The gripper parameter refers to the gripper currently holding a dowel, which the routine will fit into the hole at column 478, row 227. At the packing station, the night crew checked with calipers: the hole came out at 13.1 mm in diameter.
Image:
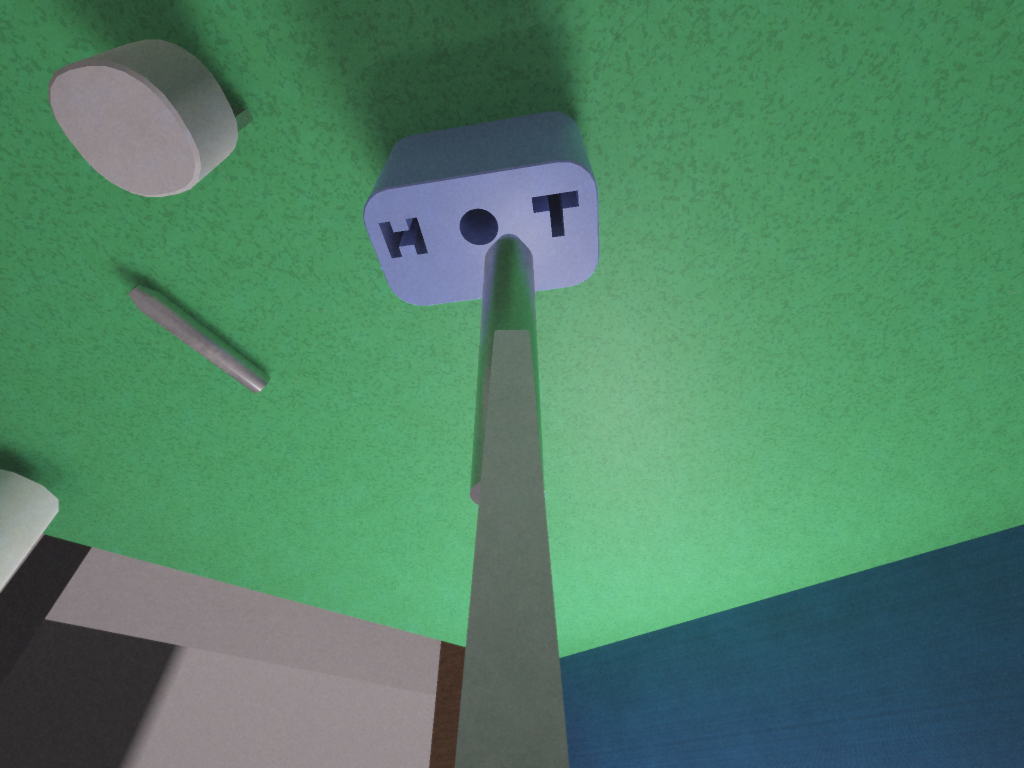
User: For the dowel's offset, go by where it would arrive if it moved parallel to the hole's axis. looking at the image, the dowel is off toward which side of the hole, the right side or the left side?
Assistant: the right side

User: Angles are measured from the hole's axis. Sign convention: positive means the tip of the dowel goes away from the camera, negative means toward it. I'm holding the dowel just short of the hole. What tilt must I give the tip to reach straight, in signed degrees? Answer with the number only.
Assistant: 4

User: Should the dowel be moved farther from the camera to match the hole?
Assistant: Yes
